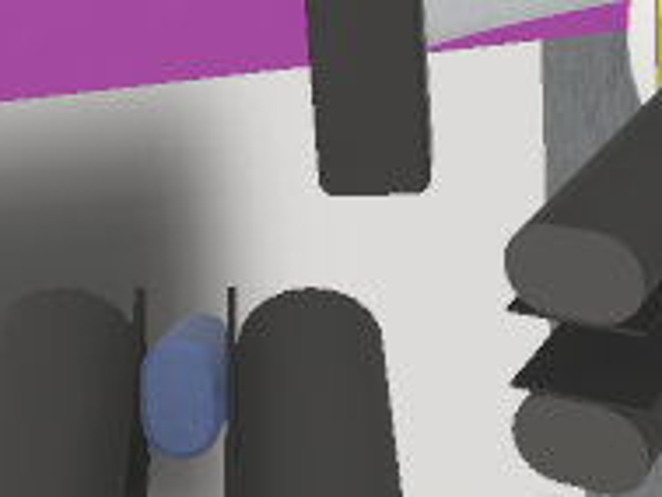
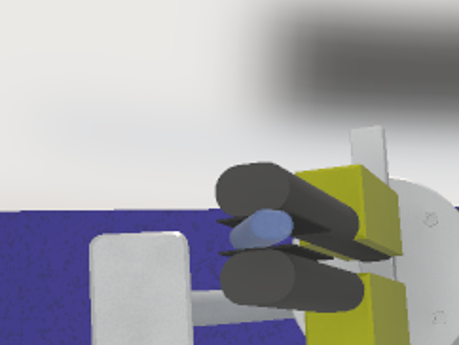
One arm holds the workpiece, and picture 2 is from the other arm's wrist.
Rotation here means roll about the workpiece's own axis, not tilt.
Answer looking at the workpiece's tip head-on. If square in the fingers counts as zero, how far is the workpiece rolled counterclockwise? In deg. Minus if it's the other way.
-6
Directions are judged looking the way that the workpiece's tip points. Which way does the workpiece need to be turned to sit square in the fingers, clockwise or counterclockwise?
clockwise
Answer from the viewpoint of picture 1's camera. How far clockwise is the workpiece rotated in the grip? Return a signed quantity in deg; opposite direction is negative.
-6
